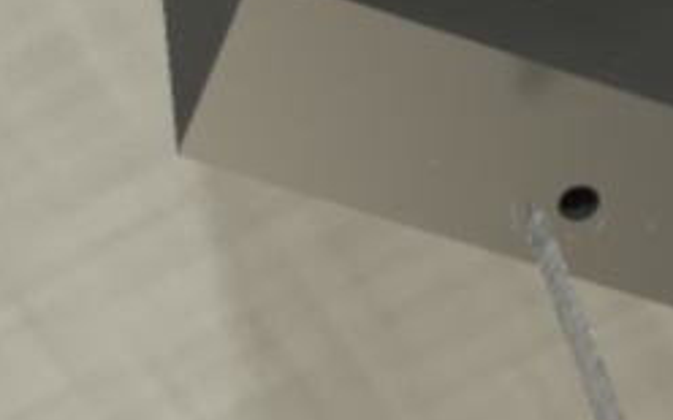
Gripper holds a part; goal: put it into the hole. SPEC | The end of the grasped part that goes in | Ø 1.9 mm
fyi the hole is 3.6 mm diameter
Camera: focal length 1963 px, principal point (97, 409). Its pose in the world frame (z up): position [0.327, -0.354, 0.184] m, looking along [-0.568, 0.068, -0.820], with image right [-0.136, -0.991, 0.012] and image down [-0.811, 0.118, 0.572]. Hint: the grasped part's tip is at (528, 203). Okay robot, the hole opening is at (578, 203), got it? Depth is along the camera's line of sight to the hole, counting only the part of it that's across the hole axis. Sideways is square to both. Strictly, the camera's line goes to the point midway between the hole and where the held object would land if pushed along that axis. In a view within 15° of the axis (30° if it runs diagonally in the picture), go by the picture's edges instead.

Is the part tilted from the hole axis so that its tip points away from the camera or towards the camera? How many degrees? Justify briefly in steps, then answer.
If it were straight, the part would be seen about 31° from end-on
It's seen about 32° from end-on
Its tail end leans 32 - 31 = 1° away from the camera, so its tip points towards the camera
=> 1° towards
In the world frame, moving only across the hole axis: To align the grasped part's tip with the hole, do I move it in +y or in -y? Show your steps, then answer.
Move right ≈ 3.8 mm, along [0.32, -0.95, 0.00]
Move away from the camera ≈ 7.5 mm, along [-0.95, -0.32, 0.00]
y: 3.8 × -0.95 + 7.5 × -0.32 = -6.0 mm
=> -y
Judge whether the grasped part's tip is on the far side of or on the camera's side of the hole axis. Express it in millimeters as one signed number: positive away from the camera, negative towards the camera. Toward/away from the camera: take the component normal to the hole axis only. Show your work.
Tip at (528, 203), hole at (578, 203)
Gap along the axis ≈ 9.0 mm
Pushed straight in, it lands at (507, 151)
Its miss has a component of 75.2 px towards the camera
Scale that way ≈ 10.02 px/mm
Offset = 75.2 / 10.02 = 7.5 mm
=> -7.5
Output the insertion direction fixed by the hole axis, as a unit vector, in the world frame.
[0.00, 0.00, -1.00]
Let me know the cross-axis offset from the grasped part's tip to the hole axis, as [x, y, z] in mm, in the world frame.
[-5.9, -6.0, 0.0]
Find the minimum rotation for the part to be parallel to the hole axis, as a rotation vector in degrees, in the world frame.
[0, 1, 0]
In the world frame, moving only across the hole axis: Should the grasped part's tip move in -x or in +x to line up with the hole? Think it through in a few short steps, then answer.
Move right ≈ 3.8 mm, along [0.32, -0.95, 0.00]
Move away from the camera ≈ 7.5 mm, along [-0.95, -0.32, 0.00]
x: 3.8 × 0.32 + 7.5 × -0.95 = -5.9 mm
=> -x
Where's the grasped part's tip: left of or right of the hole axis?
Left
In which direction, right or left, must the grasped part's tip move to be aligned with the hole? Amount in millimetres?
3.8 mm right
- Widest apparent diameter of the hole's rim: 43 px
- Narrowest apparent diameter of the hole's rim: 35 px
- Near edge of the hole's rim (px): (572, 186)
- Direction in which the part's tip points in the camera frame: [-0.01, -0.58, 0.81]
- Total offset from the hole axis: 8.4 mm
